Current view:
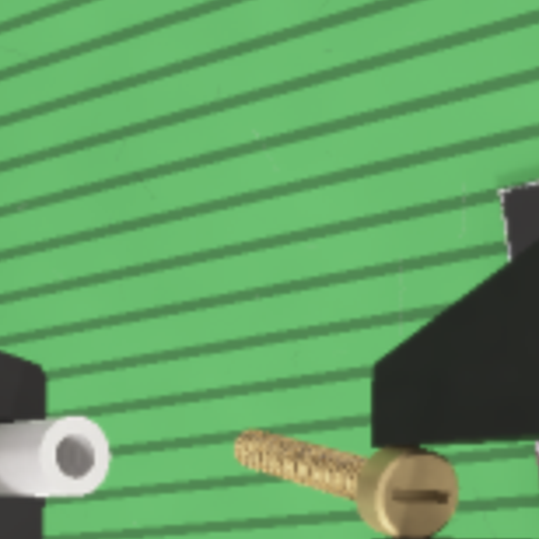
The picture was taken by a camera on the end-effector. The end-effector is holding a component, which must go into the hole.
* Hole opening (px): (75, 456)
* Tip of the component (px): (250, 447)
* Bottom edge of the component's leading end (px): (250, 466)
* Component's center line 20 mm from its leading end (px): (348, 475)
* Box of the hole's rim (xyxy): [55, 433, 94, 478]
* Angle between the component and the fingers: 11.2 deg
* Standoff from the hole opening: 26.3 mm
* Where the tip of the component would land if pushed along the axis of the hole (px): (116, 455)
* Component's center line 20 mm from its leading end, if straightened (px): (387, 440)
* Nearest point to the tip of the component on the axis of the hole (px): (205, 448)
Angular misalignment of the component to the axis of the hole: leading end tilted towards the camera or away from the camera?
Away
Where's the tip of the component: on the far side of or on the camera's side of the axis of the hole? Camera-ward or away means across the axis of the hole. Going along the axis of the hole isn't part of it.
Far side
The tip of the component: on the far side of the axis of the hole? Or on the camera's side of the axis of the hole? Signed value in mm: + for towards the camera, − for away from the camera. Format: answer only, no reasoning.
-5.5
